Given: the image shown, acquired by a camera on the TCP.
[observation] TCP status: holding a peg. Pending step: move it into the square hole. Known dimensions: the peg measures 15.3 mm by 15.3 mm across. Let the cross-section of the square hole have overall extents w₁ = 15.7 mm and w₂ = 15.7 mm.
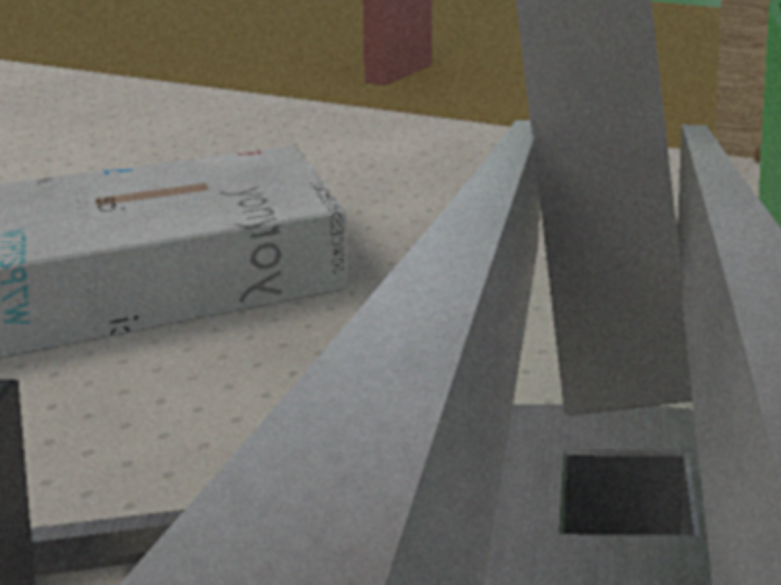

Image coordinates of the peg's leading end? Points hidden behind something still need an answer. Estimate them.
[630, 386]
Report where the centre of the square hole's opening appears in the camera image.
[627, 489]
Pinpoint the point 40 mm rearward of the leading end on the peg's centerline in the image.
[593, 60]
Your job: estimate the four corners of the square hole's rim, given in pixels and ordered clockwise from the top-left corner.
[567, 451], [684, 452], [694, 532], [563, 531]
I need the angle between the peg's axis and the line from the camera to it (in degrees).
70°
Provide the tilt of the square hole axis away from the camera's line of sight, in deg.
54°
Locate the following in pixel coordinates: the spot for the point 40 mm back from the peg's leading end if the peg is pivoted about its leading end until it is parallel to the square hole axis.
[641, 67]
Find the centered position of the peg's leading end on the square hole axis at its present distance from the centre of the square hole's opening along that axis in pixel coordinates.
[631, 375]
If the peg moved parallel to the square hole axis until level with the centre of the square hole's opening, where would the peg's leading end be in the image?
[627, 502]
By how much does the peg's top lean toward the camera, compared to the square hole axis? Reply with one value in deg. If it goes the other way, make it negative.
-10
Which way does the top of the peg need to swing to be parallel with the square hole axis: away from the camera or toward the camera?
toward
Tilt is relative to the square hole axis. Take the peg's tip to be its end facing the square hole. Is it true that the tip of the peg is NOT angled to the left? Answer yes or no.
yes
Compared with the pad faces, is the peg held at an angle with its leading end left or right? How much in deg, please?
right, 8°
